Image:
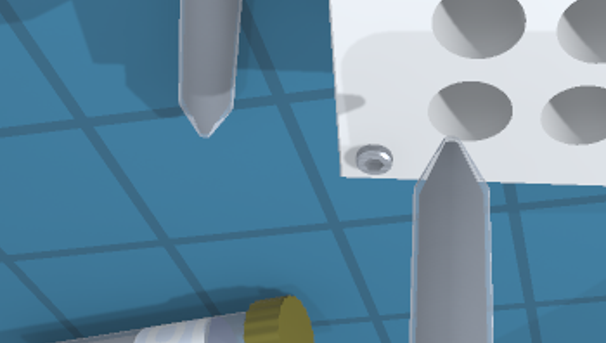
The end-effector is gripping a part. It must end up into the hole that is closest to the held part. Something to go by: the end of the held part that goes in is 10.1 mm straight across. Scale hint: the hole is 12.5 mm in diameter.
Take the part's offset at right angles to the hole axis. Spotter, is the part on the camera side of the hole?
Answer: Yes
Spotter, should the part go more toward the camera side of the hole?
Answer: No
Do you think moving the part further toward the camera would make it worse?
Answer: Yes
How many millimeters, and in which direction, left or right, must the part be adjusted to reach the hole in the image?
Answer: 3 mm, right
